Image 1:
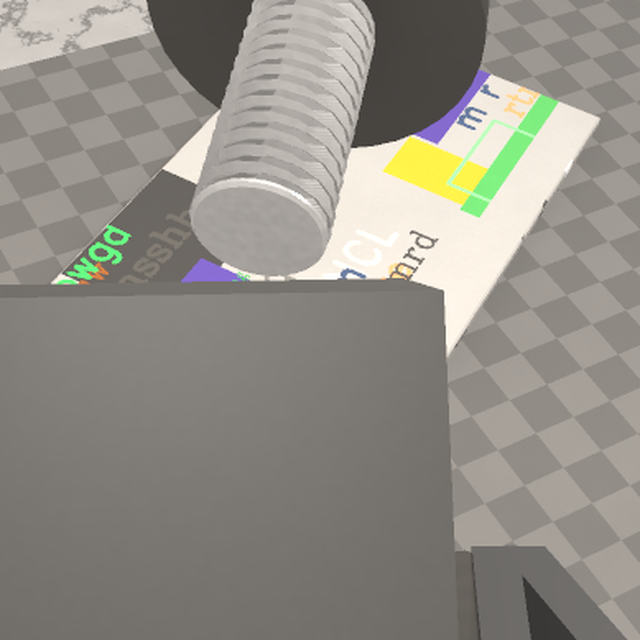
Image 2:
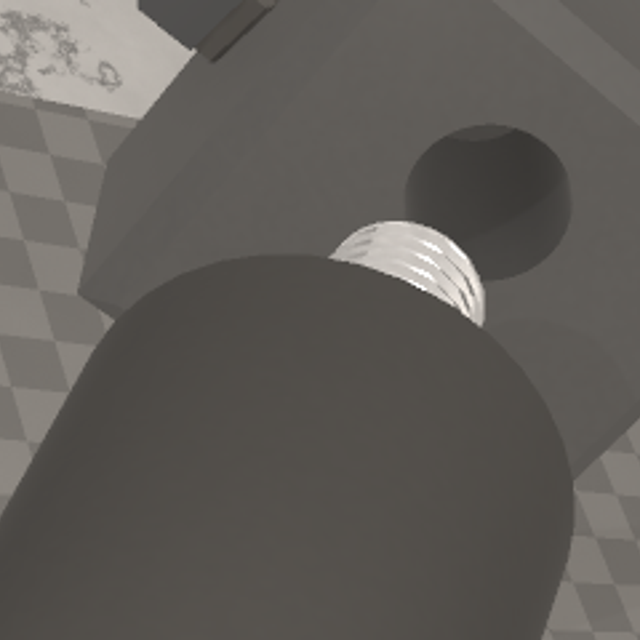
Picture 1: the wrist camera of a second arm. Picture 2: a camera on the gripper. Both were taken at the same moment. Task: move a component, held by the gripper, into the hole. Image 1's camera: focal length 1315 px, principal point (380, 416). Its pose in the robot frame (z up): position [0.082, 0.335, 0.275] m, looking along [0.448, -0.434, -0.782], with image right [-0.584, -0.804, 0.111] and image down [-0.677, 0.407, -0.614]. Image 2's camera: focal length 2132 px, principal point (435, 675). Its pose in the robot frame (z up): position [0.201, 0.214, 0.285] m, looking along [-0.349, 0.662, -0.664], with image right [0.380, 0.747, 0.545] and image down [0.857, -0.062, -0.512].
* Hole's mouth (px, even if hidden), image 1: (180, 366)
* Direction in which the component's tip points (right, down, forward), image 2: [0.19, -0.60, 0.77]
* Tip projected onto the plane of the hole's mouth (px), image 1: (253, 390)
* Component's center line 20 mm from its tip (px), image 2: (326, 471)

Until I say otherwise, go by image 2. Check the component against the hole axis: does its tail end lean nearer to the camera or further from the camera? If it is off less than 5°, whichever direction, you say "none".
none
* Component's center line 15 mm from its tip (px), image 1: (298, 83)

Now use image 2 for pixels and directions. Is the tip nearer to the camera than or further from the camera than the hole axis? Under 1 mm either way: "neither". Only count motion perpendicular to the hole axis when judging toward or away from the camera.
neither

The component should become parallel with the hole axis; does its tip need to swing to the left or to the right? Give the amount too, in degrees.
12.4° left

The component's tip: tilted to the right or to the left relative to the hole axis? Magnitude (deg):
12.4° right
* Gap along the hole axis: 12.1 mm

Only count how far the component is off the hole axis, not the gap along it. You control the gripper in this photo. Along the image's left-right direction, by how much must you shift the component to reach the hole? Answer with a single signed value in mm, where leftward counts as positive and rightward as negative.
-5.4 mm
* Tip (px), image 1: (257, 233)
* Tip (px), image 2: (404, 293)
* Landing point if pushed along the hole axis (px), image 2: (402, 203)
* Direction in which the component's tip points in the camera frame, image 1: [-0.15, 0.83, -0.54]
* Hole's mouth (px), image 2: (487, 204)
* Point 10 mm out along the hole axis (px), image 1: (188, 232)
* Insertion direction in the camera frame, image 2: [-0.02, -0.62, 0.79]
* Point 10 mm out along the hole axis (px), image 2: (494, 278)

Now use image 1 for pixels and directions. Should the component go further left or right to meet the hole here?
left
